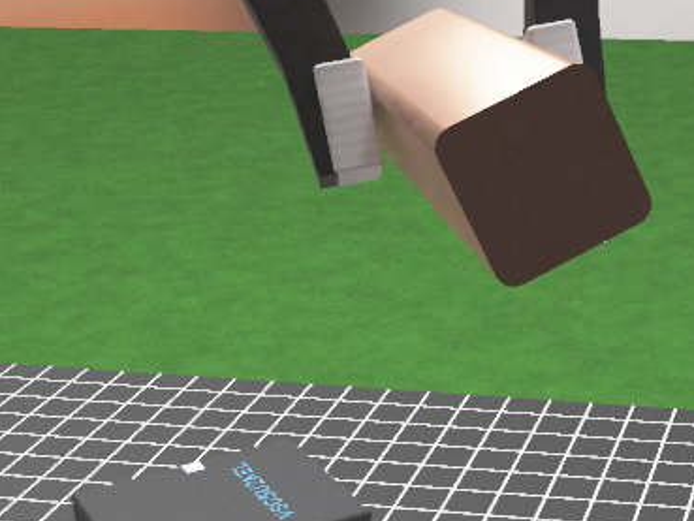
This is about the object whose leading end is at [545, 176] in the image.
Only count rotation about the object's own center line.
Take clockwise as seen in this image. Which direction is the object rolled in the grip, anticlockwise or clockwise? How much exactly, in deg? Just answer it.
anticlockwise, 16°
